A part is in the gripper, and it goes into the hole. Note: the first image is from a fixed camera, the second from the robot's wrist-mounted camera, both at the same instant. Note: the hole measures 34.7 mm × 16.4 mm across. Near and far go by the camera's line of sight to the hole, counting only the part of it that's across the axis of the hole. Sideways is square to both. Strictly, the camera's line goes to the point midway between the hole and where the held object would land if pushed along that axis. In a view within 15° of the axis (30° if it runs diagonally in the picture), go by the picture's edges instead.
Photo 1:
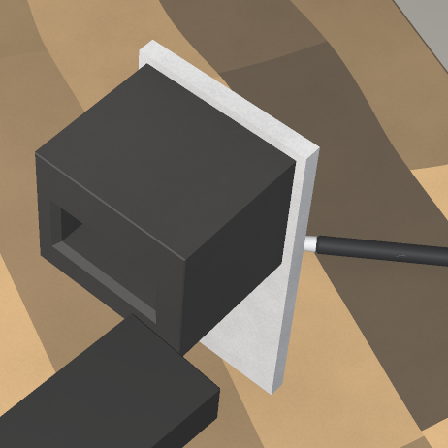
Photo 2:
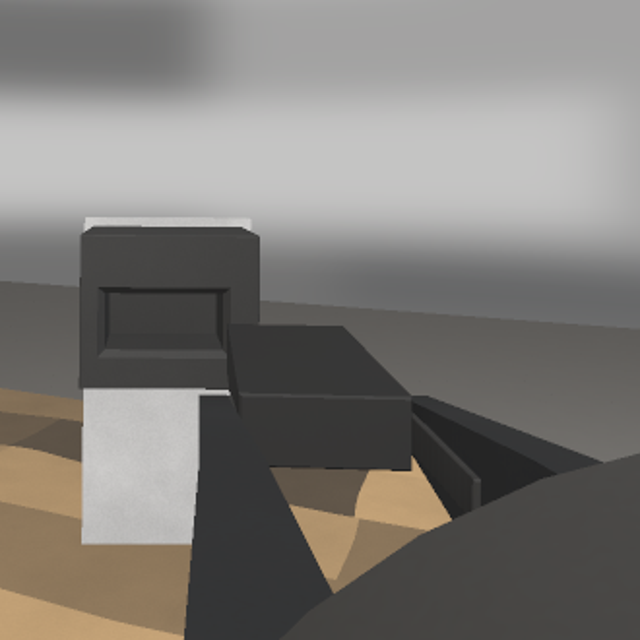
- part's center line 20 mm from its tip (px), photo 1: (119, 410)
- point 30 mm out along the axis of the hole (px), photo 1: (24, 329)
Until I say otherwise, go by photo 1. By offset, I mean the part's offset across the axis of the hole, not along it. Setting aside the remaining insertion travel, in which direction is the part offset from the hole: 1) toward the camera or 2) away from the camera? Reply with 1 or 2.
1
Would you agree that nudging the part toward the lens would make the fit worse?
Yes
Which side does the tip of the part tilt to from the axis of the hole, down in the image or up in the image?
down
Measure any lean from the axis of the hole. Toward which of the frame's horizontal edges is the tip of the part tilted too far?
Toward the bottom edge
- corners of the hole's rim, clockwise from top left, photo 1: (55, 208), (152, 278), (150, 315), (56, 245)
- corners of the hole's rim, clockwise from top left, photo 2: (104, 294), (224, 295), (223, 351), (103, 351)
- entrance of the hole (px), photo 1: (102, 261)
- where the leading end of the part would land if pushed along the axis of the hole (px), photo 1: (197, 343)
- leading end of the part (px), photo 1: (175, 364)
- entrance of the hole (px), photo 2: (164, 322)
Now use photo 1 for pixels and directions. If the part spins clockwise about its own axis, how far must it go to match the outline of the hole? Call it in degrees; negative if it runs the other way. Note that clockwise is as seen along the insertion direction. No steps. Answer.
0
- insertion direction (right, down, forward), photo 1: [0.68, -0.56, 0.47]
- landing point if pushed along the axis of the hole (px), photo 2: (279, 342)
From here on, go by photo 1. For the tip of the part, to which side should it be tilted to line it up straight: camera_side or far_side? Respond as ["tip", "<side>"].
["tip", "far_side"]
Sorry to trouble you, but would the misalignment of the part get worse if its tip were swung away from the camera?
No
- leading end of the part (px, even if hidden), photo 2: (284, 349)
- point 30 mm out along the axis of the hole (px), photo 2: (165, 345)
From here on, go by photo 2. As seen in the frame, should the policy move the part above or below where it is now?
Above
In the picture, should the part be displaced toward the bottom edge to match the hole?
No
